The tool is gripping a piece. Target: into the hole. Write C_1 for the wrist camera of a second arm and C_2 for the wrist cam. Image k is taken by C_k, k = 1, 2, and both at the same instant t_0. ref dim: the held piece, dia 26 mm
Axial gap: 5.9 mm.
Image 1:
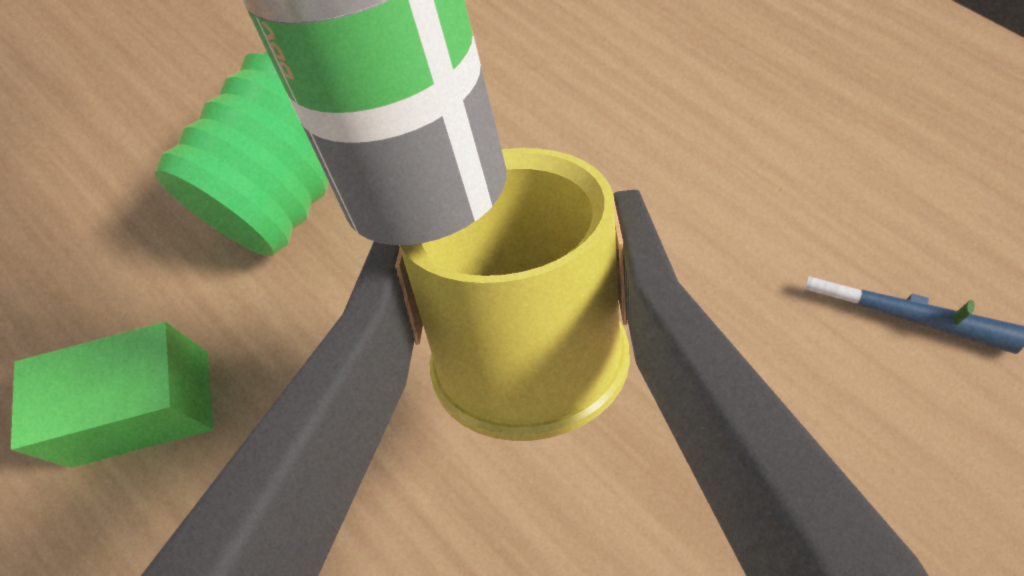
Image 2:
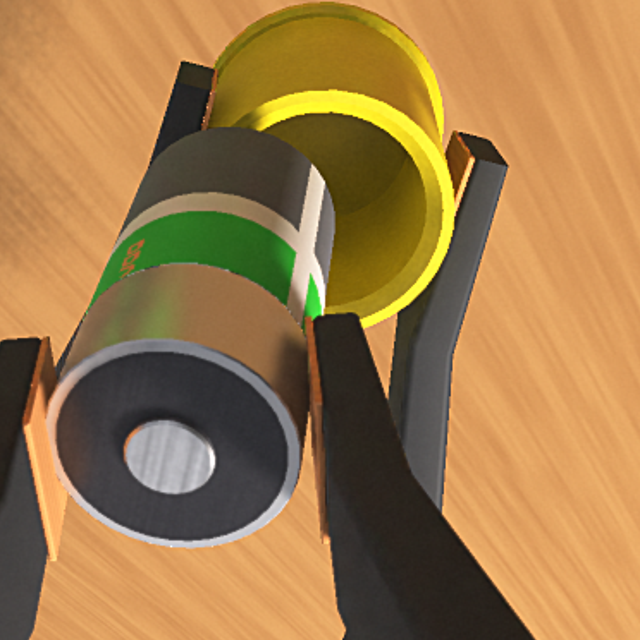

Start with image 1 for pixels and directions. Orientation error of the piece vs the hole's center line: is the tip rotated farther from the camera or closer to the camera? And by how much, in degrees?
3.8° farther
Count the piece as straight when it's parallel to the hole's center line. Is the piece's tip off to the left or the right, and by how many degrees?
The right, 4.2°
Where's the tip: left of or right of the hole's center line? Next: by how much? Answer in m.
0.0114 m left
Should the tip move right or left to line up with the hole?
right
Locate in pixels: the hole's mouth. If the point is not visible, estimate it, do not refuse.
[503, 208]
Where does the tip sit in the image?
[425, 188]
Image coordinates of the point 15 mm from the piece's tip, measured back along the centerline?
[396, 106]
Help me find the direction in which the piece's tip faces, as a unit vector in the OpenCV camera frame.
[0.19, 0.67, 0.72]
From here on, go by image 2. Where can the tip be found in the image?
[234, 220]
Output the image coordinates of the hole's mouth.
[320, 219]
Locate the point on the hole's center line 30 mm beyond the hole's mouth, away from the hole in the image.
[322, 326]
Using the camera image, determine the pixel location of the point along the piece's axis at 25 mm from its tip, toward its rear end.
[206, 320]
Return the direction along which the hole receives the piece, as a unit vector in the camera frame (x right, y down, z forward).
[0.09, -0.56, 0.82]
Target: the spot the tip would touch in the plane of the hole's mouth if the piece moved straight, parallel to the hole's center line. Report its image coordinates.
[236, 202]
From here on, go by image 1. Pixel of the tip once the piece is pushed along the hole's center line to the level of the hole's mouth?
[432, 218]
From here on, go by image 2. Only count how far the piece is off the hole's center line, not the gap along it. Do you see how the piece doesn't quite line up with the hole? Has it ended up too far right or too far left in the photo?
It's ended up too far left.
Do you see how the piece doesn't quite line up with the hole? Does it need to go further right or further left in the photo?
It needs to go further right.
